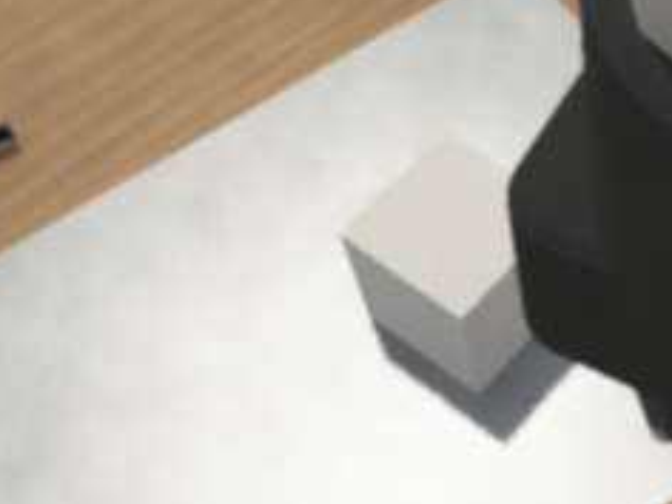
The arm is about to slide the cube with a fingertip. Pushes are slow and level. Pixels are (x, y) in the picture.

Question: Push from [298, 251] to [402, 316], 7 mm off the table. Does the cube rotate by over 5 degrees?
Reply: Yes
